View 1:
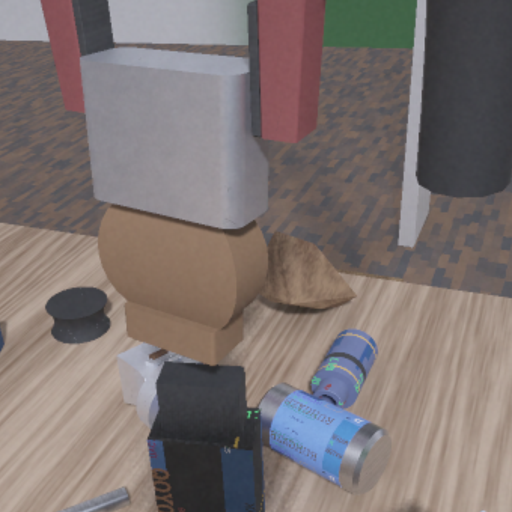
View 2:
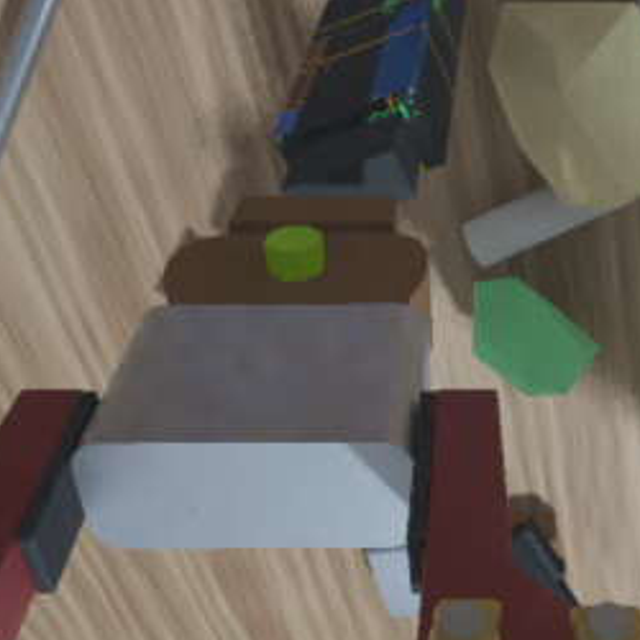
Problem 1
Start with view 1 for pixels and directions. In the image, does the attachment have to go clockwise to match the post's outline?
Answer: No.
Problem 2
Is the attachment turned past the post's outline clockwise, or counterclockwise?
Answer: clockwise
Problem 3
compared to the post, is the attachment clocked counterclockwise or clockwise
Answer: clockwise
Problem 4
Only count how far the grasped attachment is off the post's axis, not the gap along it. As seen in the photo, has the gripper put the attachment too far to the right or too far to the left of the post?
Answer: It has put it too far to the left.
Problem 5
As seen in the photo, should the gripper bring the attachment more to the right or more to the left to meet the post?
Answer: It should bring it more to the right.
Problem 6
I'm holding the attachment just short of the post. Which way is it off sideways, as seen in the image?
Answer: Left.
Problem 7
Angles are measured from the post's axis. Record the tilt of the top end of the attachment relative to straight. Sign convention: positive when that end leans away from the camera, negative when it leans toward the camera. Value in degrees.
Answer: 2°
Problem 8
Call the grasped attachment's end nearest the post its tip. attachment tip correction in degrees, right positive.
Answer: 3
